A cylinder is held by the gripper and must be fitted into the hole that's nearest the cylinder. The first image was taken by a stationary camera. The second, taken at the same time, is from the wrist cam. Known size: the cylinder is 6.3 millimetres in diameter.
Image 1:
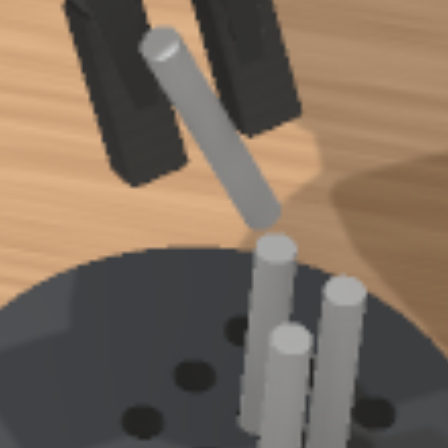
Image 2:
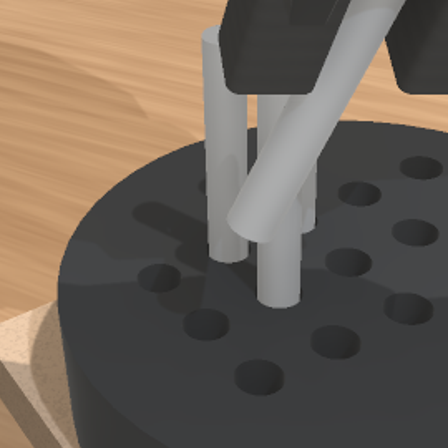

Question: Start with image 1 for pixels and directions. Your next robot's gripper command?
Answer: Swing the cylinder's back end 20.8° right and 13.5° away from the camera, pivoting on its leading end. Move the cylinder 1 mm left and 1 mm toward the camera. Then guide it straight in.
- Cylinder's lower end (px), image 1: (262, 213)
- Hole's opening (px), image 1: (245, 331)
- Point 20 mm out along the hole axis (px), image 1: (253, 246)
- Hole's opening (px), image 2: (259, 377)
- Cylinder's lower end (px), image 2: (249, 227)
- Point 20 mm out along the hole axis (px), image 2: (258, 266)
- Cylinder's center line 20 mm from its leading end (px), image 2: (321, 94)
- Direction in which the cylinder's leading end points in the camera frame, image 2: [-0.28, 0.79, 0.54]
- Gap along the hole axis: 27 mm
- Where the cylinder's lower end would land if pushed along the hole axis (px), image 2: (251, 379)
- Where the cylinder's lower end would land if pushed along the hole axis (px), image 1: (251, 328)
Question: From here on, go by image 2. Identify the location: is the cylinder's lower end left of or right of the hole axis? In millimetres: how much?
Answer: Left, 1 mm
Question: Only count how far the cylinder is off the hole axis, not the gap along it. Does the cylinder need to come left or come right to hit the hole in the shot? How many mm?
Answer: Right, 1 mm
